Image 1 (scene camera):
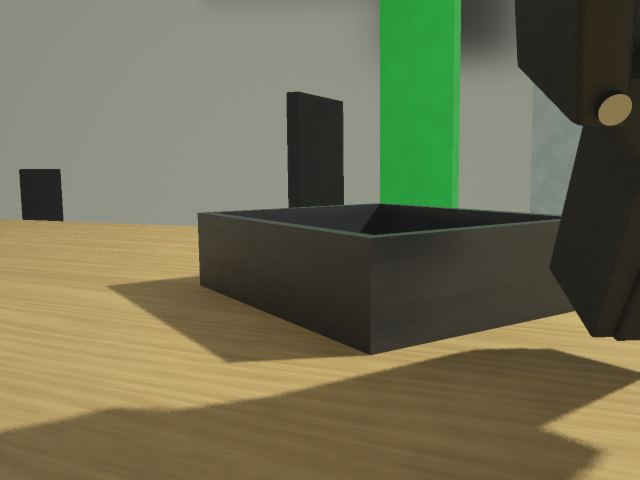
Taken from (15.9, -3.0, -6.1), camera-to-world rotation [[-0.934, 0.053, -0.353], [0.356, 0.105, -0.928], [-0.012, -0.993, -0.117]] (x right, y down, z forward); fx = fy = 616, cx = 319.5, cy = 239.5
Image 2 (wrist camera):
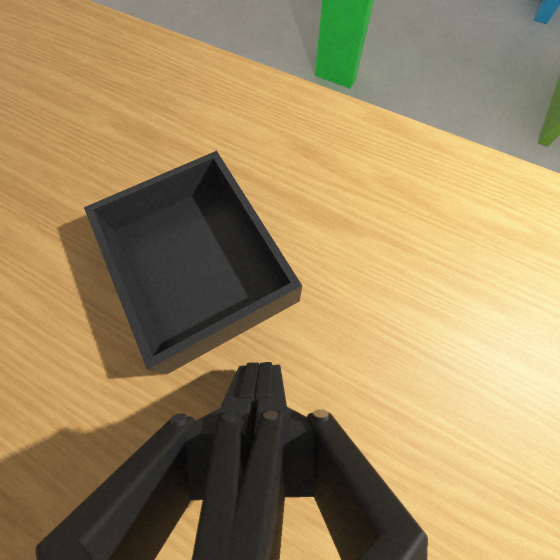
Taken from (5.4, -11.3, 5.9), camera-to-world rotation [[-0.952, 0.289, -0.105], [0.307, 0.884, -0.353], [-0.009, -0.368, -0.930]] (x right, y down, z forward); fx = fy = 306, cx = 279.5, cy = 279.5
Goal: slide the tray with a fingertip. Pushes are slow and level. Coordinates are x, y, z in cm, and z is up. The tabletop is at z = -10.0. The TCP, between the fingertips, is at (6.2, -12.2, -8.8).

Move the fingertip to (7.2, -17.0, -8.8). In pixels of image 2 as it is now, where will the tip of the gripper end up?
(214, 297)

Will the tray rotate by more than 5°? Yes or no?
No

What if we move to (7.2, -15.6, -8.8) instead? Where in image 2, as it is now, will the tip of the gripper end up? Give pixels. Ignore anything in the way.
(221, 323)

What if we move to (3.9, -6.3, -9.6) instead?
(353, 511)

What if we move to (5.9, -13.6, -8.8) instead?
(257, 354)

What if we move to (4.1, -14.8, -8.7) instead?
(285, 319)
